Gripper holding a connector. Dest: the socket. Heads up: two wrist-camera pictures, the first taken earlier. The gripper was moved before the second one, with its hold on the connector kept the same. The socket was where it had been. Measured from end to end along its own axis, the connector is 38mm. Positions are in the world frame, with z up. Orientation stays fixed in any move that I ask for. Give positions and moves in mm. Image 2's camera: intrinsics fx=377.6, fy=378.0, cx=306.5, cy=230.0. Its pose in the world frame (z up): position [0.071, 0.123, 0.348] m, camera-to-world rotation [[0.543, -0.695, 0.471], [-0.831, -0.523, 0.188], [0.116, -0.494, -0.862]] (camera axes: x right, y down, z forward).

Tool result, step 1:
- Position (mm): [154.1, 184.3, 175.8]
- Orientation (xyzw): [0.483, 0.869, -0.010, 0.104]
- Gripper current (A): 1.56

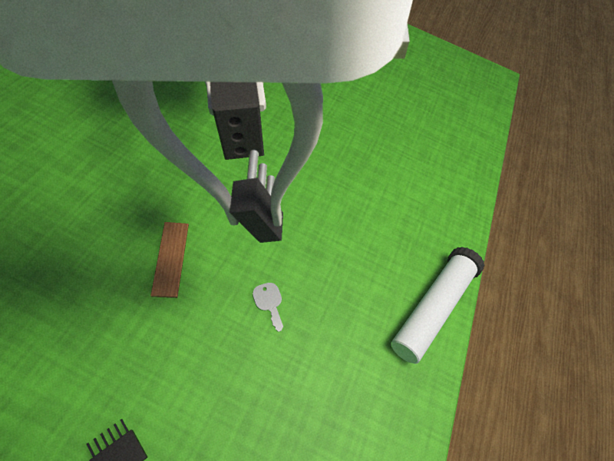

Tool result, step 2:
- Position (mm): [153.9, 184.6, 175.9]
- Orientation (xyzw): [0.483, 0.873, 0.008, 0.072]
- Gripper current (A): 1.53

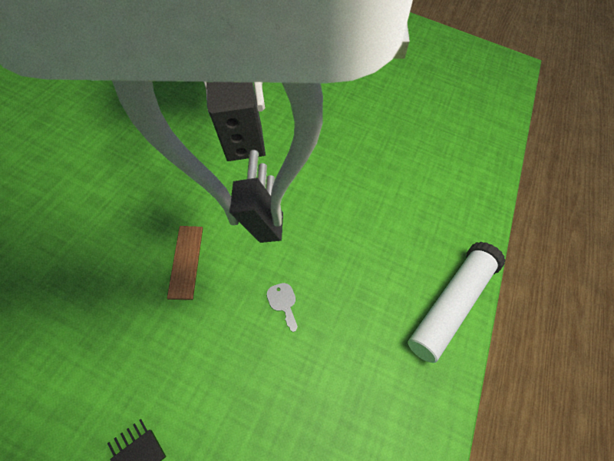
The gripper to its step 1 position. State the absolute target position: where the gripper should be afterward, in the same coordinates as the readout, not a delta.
[154.1, 184.3, 175.8]
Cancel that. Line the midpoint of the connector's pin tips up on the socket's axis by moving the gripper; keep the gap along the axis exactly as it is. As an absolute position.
[145.1, 193.6, 182.3]
